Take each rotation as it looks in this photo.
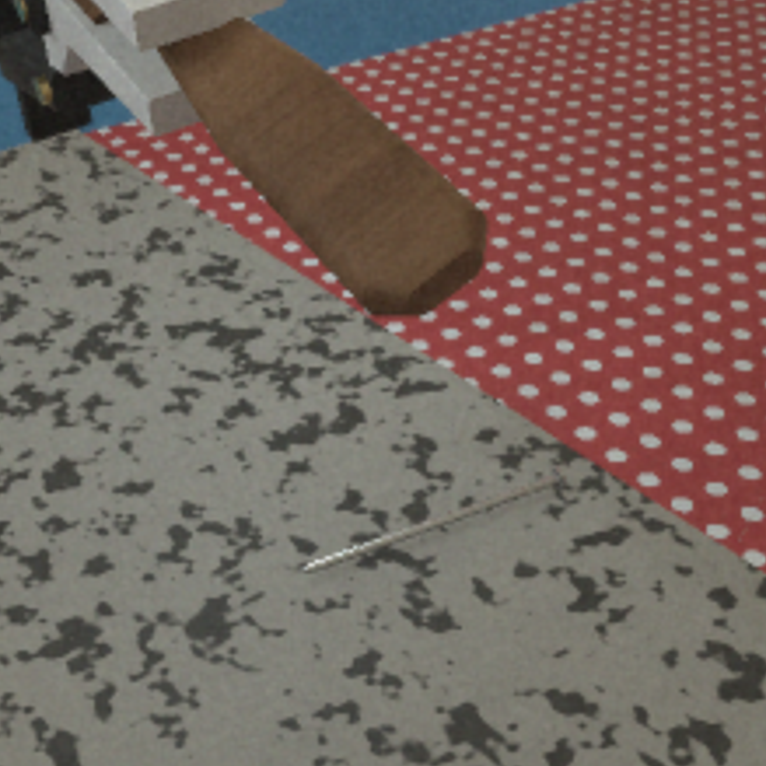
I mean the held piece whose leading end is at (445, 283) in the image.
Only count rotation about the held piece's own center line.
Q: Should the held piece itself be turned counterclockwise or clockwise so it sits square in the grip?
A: Clockwise
